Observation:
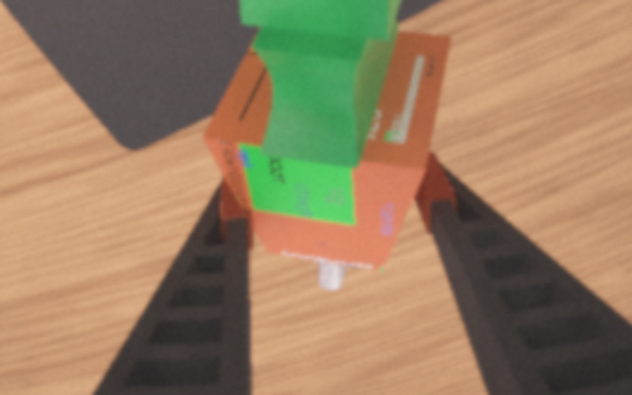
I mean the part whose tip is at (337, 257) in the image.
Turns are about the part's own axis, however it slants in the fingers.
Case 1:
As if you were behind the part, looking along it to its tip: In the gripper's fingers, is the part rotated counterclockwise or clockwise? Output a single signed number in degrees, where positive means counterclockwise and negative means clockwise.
-19
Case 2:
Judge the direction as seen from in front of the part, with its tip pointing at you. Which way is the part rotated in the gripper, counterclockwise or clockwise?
Counterclockwise
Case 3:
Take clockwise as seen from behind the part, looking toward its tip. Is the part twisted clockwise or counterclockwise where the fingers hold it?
Clockwise
